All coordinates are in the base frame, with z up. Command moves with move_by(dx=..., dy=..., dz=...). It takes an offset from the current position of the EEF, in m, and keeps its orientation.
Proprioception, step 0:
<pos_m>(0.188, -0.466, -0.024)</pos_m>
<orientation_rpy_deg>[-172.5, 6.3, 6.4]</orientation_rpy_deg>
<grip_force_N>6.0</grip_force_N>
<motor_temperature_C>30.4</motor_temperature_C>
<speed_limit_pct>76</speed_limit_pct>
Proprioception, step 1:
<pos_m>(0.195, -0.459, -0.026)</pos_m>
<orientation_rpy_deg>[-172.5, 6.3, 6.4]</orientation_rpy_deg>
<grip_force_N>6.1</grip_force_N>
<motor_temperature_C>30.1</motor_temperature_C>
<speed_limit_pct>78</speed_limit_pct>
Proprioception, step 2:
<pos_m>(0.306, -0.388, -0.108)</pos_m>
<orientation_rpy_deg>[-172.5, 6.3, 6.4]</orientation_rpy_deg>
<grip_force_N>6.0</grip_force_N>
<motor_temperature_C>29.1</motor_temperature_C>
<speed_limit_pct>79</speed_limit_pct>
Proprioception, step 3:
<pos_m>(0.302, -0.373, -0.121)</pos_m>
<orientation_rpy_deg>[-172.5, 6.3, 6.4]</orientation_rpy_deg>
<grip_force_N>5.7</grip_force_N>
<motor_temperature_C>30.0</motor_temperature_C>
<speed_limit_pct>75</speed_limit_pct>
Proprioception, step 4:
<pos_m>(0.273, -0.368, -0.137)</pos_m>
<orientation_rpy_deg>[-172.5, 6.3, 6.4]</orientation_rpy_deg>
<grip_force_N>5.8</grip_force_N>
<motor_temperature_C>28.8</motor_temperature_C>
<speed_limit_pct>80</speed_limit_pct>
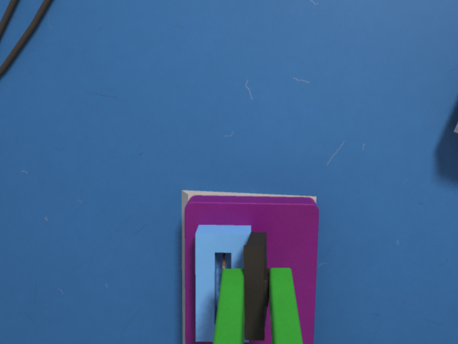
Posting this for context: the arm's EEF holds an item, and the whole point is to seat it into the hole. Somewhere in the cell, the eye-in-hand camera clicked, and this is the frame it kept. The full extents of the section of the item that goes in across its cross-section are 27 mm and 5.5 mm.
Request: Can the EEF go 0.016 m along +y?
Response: move_by(dx=0.000, dy=0.016, dz=0.000)

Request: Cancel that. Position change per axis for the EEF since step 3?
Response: (-0.029, 0.005, -0.016)
